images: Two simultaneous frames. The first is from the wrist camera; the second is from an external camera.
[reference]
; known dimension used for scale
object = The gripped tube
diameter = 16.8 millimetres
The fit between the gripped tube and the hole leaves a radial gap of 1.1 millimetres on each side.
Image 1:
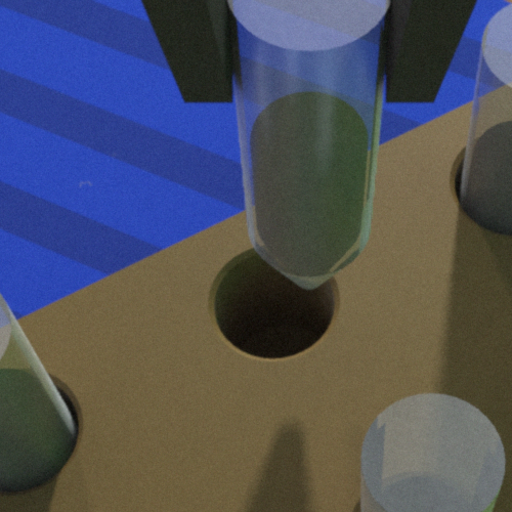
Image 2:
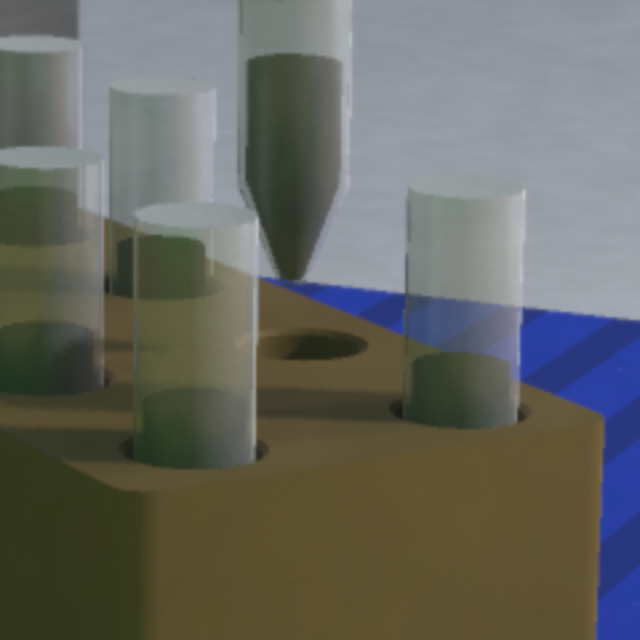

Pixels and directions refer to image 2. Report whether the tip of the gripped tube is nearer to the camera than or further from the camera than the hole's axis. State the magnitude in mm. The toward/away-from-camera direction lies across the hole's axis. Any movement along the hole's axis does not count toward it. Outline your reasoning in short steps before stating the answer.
Image 2: tip at (291,281), hole at (301,344)
Image 1: tip at (309,276), hole at (273,301)
Let g be the gap along the axis, d the offset away from image 2's camera, and s the offset to the right in image 2
s ≈ -1.7 mm
In image 2 it looks 9.4 mm out along the axis: 0.97 g + 0.24 d = 9.4
In image 1 it looks 5.6 mm across the axis (right is positive): -0.98 d + 0.18 s = 5.6
Solving: g = 11.2 mm, d = -6.0 mm
Answer: 6.0 mm nearer

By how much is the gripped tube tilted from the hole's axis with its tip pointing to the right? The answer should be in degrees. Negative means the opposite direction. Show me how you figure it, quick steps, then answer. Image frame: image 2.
Tip at (291,281)
30 mm back along its center line: (294,88)
If it were straight, that would be at (294,87)
The difference has a component of 0.3 px to the left
At about 6.69 px/mm, that's 0.3 / 6.69 = 0.0 mm
Its tail end leans asin(0.0 / 30) = 0° that way
Answer: 0

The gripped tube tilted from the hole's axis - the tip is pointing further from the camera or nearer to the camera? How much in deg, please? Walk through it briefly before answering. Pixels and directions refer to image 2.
If it were straight, the gripped tube would be seen about 77° from end-on
It's seen about 75° from end-on
Its tail end leans 77 - 75 = 2° nearer to the camera, so its tip points further from the camera
Answer: 2° further

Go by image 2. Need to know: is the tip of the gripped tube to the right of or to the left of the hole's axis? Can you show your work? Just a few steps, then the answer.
Tip at (291,281), hole at (301,344)
Gap along the axis ≈ 11.2 mm
Pushed straight in, it lands at (290,353)
Its miss has a component of 10.9 px to the left
Scale that way ≈ 6.52 px/mm
Offset = 10.9 / 6.52 = 1.7 mm
Answer: left
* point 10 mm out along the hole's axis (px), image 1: (269,269)
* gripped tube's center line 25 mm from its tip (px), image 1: (309,181)
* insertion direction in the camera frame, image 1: [0.04, 0.40, 0.92]
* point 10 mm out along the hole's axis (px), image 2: (302,281)
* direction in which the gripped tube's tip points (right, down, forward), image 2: [-0.04, 0.96, 0.29]
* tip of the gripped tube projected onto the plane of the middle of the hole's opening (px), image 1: (311,312)

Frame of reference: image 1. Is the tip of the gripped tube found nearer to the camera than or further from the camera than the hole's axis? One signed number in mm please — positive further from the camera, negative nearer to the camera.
-2.5

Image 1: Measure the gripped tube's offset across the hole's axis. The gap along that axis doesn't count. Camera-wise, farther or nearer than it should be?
Nearer
